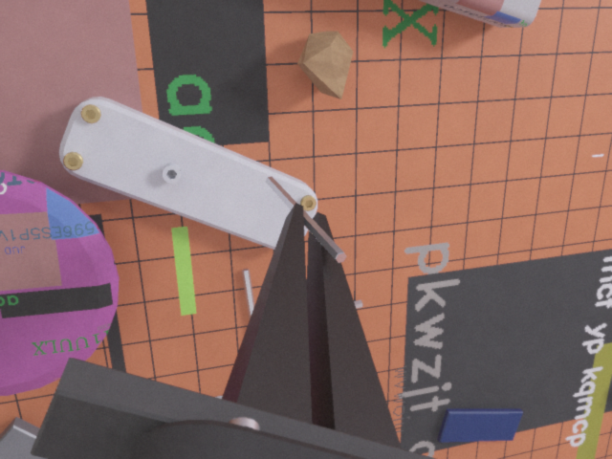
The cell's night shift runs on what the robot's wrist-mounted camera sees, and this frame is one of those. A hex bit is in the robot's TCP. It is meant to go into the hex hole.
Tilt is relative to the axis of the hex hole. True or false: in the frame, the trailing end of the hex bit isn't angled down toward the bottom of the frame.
False
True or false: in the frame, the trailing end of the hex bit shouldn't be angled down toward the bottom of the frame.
True
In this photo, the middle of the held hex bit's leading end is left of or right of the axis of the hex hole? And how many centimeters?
Right, 2.92 cm
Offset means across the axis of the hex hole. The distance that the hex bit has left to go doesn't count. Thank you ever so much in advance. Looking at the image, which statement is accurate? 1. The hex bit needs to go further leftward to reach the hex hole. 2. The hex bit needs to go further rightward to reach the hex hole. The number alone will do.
1
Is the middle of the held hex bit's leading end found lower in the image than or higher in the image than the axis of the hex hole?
Higher
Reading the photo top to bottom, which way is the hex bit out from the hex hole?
Toward the top
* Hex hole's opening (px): [171, 174]
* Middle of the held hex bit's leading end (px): [269, 180]
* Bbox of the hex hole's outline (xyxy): [166, 169, 176, 179]
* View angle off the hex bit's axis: 29°
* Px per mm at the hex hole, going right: 3.0
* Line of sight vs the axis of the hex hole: 13°
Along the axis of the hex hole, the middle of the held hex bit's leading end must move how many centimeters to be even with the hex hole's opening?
Unclear from nearly end-on: probably 1.30 to 3.30 cm. A look from the side would settle it.
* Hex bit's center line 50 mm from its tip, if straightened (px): [313, 233]
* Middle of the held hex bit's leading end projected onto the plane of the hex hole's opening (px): [256, 163]
